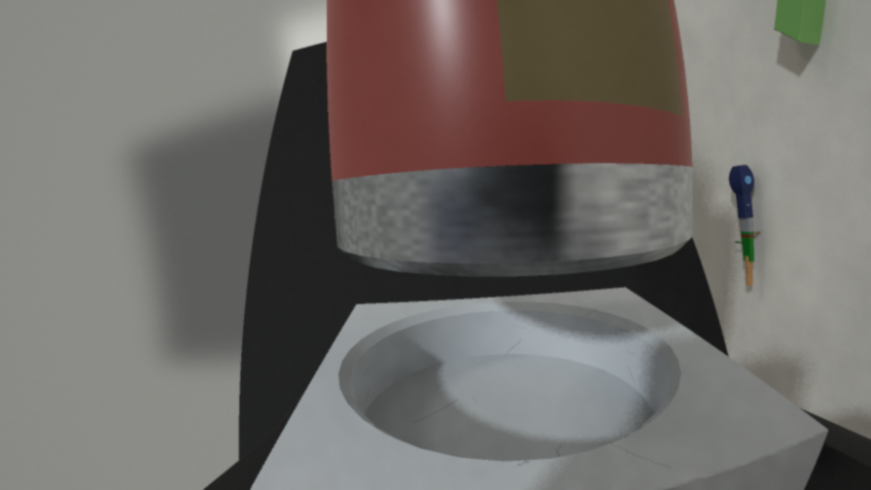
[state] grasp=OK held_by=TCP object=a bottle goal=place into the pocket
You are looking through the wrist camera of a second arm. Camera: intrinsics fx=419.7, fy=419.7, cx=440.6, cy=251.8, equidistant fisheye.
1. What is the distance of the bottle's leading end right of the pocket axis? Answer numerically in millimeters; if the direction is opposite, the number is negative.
1.3
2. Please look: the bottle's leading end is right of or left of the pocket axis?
Right
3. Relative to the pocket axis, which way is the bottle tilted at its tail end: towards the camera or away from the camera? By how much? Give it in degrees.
1.3 degrees away
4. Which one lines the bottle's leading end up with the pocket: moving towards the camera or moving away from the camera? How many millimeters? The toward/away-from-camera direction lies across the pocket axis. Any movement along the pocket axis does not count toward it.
2.0 mm away
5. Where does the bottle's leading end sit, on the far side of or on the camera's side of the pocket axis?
Camera's side
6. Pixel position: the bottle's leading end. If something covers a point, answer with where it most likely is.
(514,239)
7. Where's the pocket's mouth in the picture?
(509,353)
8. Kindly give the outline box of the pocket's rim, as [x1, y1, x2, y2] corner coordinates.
[348, 303, 669, 451]
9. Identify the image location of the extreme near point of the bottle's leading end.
(517,276)
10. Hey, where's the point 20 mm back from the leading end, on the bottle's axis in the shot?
(510,133)
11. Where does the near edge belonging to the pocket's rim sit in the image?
(506,452)
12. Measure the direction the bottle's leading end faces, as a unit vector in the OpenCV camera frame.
[0.06, 0.98, 0.16]
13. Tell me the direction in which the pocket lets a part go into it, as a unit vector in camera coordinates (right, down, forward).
[0.05, 0.98, 0.19]
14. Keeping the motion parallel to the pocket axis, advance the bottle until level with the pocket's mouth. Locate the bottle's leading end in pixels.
(515,357)
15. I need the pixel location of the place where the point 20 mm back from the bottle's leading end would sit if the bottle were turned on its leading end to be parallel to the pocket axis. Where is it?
(510,133)
